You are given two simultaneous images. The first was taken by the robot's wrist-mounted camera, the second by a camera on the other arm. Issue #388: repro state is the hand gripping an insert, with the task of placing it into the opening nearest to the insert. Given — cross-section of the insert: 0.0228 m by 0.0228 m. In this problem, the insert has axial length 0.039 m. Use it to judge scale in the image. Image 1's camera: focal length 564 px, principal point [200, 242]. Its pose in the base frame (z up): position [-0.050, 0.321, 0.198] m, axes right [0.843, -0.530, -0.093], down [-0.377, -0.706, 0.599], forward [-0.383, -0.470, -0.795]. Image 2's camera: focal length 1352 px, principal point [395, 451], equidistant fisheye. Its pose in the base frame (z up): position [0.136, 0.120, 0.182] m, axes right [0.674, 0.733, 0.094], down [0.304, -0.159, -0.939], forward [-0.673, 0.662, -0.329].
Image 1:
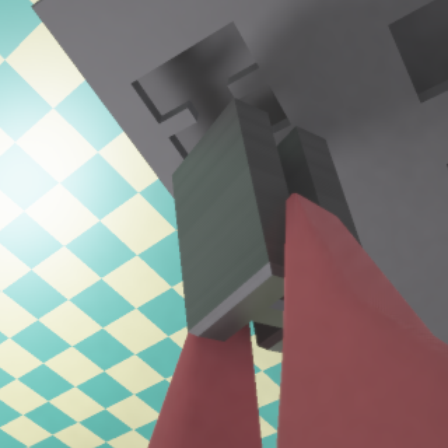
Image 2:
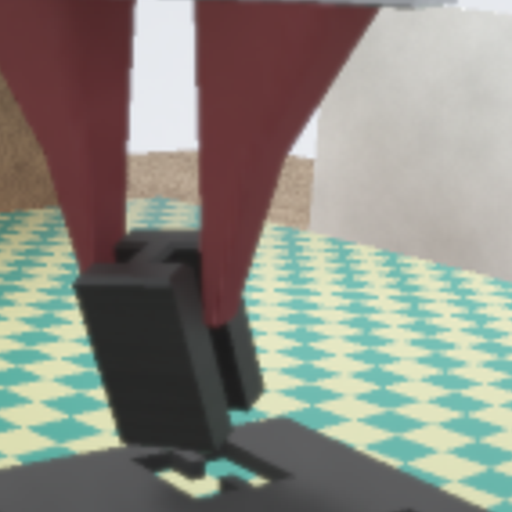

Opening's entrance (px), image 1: [211, 104]
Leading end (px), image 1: [246, 153]
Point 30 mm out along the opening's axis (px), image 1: [198, 172]
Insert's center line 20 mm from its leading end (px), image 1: [262, 229]
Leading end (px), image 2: [194, 421]
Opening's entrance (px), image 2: [212, 467]
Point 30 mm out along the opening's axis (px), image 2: [219, 332]
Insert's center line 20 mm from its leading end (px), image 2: [172, 337]
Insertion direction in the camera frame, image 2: [-0.09, 0.94, 0.33]
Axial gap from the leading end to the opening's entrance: 0.013 m
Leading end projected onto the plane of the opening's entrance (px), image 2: [192, 480]
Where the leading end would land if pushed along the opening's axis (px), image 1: [248, 125]
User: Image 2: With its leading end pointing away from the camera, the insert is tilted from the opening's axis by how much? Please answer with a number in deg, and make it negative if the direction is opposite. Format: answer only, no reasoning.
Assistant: +13
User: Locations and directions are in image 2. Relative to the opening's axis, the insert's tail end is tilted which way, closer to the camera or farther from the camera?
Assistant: Closer
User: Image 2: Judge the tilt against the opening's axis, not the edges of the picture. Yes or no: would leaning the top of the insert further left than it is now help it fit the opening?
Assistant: no
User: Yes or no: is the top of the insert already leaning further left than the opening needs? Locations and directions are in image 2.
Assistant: yes
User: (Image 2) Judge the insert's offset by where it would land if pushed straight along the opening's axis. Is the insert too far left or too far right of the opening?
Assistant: left
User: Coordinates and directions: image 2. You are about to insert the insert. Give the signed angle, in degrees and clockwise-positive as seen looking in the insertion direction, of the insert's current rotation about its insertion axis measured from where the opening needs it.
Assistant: -26°
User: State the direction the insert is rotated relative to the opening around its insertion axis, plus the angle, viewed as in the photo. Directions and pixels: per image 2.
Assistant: counterclockwise, 26°
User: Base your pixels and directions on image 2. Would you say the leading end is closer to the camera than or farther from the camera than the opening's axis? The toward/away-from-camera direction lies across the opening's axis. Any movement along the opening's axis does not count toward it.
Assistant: Closer
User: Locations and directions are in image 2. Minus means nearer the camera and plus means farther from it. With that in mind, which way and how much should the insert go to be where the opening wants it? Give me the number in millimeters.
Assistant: +9 mm
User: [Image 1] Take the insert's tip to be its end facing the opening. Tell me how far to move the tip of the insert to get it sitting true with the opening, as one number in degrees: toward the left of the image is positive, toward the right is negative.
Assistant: -12°
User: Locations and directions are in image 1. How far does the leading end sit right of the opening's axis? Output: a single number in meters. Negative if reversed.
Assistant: +0.009
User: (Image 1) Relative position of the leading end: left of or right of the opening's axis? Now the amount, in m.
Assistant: 0.009 m right
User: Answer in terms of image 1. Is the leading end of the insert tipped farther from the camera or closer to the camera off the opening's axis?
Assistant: Closer
